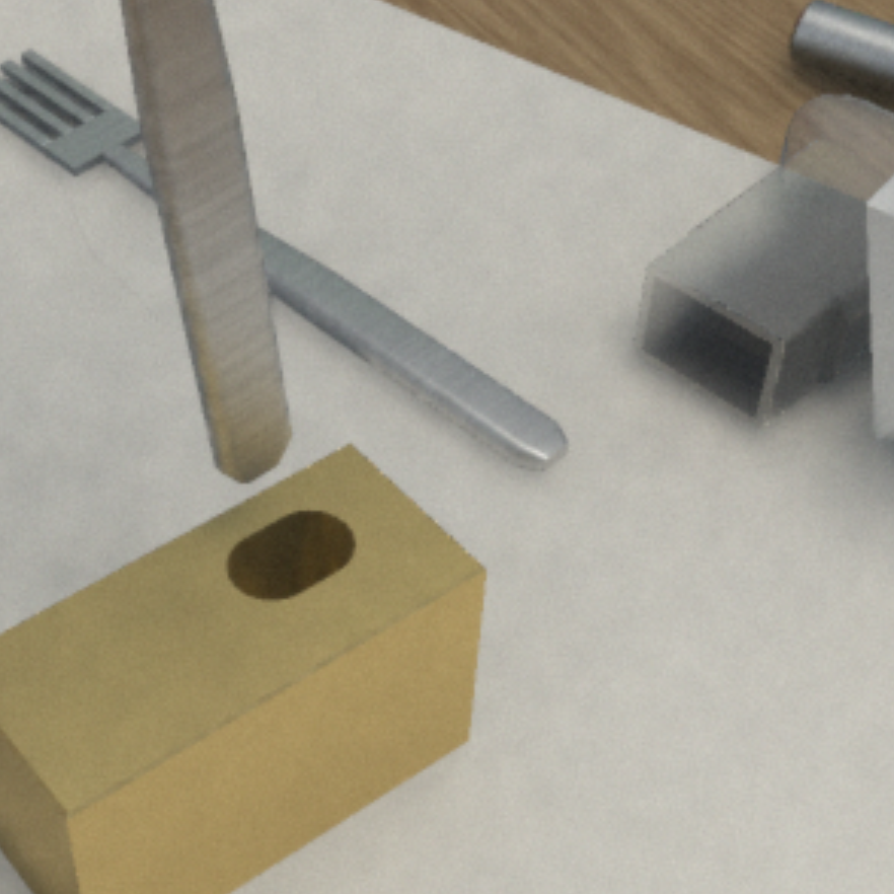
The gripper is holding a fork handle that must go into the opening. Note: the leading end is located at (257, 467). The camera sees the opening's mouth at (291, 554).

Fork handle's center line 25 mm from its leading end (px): (230, 331)
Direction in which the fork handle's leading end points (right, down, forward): [0.12, 0.60, 0.79]
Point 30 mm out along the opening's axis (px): (288, 387)
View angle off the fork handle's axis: 40 deg
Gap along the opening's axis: 1.2 cm
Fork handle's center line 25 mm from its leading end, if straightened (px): (251, 319)
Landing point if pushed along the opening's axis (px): (259, 528)
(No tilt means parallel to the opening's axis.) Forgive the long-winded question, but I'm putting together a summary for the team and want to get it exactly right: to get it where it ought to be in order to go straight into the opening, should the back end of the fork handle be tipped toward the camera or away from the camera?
Away
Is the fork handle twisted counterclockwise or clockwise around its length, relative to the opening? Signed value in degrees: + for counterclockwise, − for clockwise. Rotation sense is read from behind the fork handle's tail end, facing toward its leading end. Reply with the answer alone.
0
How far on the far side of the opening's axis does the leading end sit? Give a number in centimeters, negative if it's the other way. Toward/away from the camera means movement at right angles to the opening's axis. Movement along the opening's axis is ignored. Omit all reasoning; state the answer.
0.5
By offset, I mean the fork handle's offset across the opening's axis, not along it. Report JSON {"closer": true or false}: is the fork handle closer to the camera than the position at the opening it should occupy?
{"closer": false}
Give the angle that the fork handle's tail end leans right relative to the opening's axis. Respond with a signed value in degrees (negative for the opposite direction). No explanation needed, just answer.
-6
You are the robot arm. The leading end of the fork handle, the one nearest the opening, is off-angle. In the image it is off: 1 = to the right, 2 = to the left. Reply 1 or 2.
1
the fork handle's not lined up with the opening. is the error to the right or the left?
to the left
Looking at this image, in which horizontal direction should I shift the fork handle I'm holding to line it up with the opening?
To the right.
